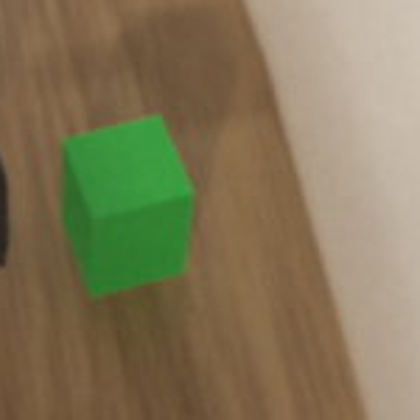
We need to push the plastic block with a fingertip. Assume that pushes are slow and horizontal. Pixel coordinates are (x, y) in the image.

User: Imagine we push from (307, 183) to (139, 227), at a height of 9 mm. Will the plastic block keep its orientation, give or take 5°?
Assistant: Yes
